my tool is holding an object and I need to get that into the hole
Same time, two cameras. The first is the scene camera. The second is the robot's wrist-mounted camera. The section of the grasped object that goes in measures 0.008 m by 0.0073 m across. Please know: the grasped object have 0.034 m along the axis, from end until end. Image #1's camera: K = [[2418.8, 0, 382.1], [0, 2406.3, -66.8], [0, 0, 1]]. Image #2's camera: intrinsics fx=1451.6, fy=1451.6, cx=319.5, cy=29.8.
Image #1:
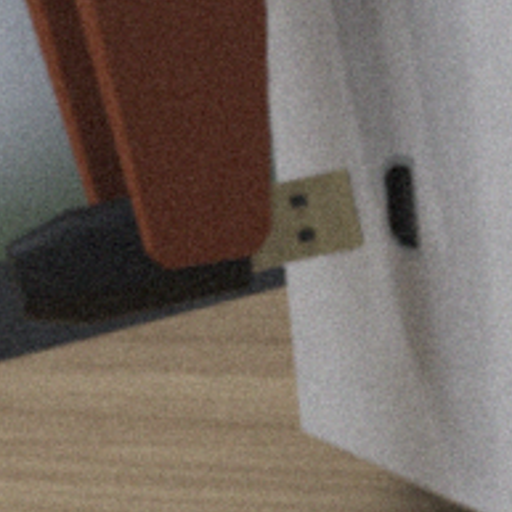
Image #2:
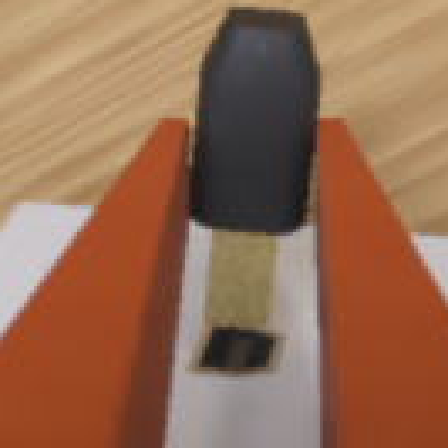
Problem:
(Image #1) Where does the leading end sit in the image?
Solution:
(349, 210)
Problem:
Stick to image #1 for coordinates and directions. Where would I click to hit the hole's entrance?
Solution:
(400, 205)
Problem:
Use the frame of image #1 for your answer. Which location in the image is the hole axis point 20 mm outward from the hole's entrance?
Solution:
(214, 230)
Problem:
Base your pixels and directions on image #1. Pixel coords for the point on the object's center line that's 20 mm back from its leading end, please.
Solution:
(158, 250)
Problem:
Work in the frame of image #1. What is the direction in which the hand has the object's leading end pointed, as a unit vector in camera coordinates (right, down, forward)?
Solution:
[0.95, -0.17, 0.26]
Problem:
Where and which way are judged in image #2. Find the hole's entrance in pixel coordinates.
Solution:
(238, 349)
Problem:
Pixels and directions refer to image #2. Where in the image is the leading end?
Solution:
(237, 308)
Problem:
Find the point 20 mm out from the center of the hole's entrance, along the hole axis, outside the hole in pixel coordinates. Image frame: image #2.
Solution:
(235, 195)
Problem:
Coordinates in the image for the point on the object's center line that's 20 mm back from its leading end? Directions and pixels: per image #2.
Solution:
(253, 145)
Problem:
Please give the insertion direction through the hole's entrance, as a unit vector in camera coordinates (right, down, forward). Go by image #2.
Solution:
[0.00, 0.93, 0.37]
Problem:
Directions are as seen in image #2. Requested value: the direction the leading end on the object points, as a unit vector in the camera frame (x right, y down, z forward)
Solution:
[-0.11, 0.95, 0.31]
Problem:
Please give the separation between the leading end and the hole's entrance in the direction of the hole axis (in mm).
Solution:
6
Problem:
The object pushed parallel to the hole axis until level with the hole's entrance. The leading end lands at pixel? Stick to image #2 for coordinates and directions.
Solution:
(238, 350)
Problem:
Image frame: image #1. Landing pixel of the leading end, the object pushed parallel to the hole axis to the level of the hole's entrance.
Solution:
(400, 203)
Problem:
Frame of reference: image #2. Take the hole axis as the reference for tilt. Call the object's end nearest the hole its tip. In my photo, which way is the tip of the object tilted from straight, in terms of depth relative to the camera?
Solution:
Toward the camera
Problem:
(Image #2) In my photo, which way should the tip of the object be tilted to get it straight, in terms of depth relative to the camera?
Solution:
Away from the camera
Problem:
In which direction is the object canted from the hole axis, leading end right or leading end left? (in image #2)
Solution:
Left
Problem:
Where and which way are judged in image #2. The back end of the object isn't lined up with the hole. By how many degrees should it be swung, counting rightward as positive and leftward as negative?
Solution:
-6°
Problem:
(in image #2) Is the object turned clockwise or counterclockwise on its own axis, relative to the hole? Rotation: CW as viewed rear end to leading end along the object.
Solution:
Counterclockwise
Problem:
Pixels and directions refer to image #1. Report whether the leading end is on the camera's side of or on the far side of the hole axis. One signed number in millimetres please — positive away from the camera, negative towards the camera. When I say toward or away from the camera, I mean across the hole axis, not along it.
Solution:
0
